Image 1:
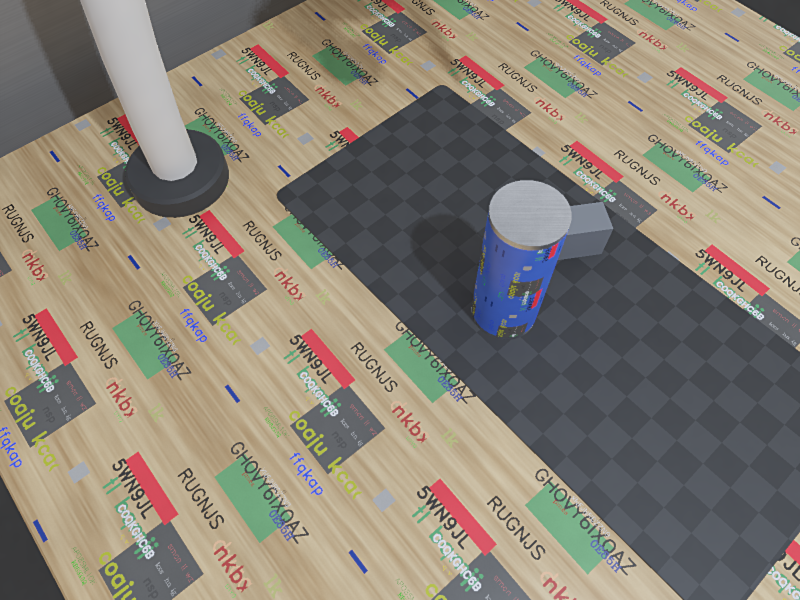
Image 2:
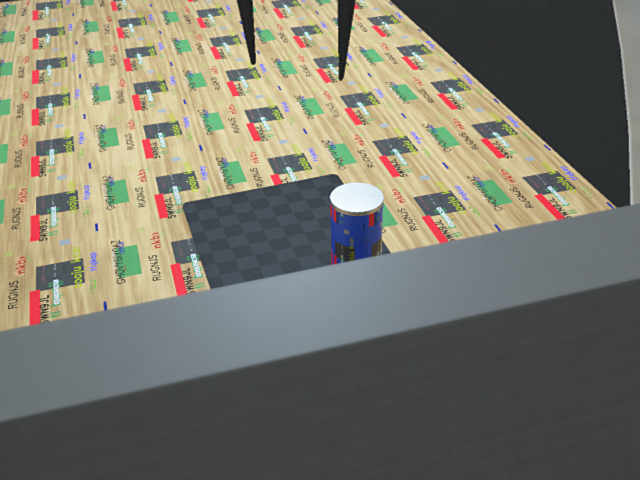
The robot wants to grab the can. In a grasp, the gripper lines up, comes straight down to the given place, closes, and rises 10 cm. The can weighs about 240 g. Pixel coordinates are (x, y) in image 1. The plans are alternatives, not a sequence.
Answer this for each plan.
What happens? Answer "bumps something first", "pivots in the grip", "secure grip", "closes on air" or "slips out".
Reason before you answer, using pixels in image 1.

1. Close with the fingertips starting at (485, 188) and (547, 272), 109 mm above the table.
Way in: clear.
The fingers overlap it by 25 mm from their tips.
Width at the pads: 52 mm
Once gripped, the pads press on it head-on.
Weight: about 240 g
Center of mass: (515, 267), 4 mm horizontally from the middle of where it's gripped
The pads can hold that.
Answer: secure grip

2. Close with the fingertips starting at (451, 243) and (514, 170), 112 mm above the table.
Way in: clear.
Between the pads: nothing. They close 5 mm to the side of it.
Answer: closes on air
